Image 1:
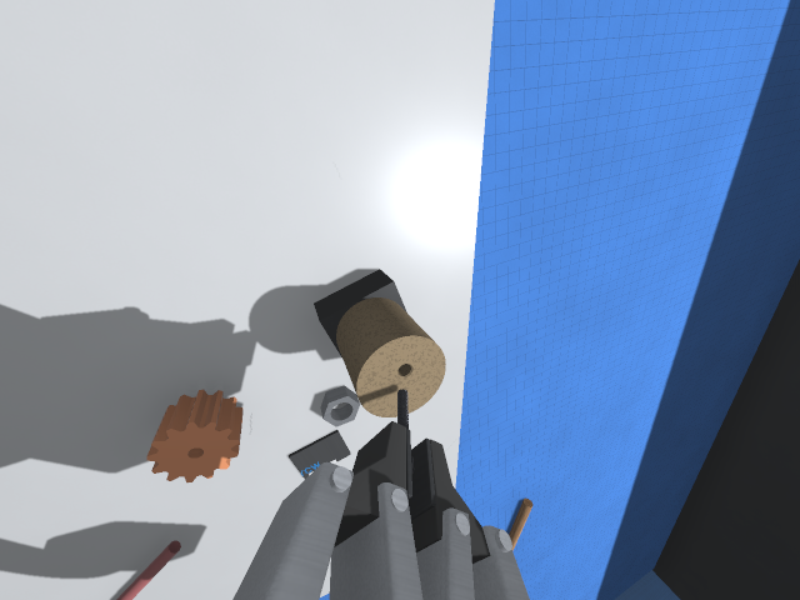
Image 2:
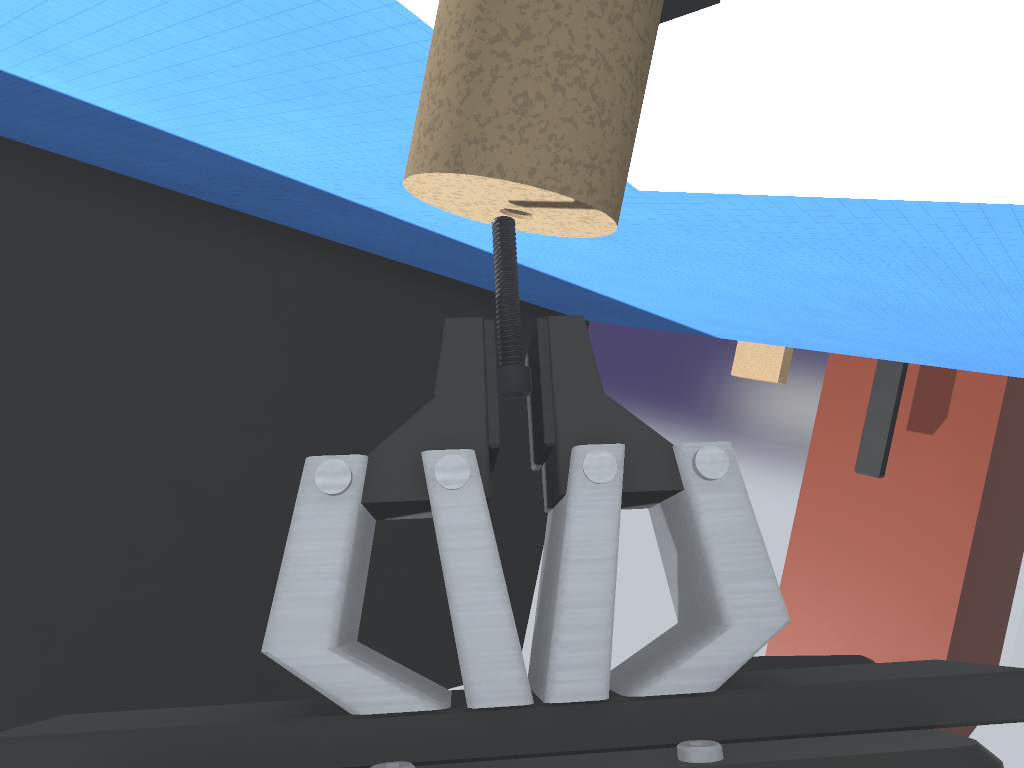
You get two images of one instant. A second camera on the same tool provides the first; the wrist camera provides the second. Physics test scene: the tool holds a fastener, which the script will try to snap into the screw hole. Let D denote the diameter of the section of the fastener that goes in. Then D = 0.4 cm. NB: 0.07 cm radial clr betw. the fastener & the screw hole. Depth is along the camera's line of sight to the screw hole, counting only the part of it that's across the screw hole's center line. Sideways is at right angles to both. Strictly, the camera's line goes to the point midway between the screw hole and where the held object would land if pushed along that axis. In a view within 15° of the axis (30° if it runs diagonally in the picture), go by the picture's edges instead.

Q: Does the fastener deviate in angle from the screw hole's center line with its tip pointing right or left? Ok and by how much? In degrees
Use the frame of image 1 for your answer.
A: 23° right
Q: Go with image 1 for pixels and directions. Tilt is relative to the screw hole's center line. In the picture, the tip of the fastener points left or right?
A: right
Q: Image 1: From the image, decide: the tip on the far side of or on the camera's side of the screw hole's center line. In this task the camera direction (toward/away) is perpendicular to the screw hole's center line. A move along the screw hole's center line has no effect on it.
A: far side
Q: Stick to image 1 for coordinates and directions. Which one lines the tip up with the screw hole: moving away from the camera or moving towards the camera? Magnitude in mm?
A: 5.4 mm towards
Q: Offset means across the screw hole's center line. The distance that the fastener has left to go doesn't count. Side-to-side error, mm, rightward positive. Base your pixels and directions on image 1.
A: -5.0 mm
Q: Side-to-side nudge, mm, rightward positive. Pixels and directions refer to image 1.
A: 5.0 mm
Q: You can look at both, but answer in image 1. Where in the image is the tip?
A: [402, 392]
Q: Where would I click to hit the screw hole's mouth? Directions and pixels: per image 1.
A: [405, 371]
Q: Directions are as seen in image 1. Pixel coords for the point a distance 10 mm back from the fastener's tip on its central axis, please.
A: [402, 414]
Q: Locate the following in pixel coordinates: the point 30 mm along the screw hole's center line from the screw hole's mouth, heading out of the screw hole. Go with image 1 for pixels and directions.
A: [444, 429]
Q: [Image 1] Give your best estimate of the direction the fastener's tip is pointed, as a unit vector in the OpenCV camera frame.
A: [0.00, -0.51, 0.86]
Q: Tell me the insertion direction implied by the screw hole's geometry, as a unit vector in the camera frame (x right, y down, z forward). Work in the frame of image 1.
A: [-0.37, -0.37, 0.85]
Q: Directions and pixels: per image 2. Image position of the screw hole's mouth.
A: [517, 214]
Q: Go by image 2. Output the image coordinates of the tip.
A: [503, 221]
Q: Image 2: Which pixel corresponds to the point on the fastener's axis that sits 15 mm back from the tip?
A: [507, 305]
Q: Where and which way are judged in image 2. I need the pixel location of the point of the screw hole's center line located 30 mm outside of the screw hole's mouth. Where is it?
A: [483, 382]
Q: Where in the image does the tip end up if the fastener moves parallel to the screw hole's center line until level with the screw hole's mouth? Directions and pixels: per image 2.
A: [507, 202]
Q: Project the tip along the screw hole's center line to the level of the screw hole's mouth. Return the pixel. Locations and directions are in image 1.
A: [399, 387]
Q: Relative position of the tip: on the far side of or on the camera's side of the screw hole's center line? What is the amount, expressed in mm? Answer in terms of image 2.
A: 7.0 mm to the camera's side
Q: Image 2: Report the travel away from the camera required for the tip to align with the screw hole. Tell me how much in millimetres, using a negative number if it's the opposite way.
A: +7.0
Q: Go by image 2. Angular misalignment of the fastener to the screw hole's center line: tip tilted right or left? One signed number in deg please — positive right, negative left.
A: -13
